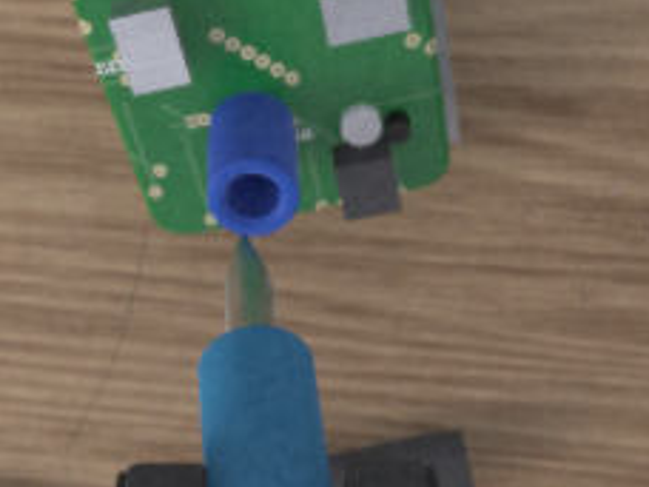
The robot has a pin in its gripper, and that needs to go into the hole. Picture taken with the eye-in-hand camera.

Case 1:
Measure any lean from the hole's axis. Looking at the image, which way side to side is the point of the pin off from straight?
Left
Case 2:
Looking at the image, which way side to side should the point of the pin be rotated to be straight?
Right
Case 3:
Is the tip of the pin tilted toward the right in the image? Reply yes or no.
no
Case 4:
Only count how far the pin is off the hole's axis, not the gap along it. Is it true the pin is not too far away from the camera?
Yes
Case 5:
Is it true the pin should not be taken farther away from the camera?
No
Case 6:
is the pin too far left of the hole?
yes
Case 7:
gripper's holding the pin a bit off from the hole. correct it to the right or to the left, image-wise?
to the right
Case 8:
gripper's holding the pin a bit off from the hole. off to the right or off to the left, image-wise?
to the left
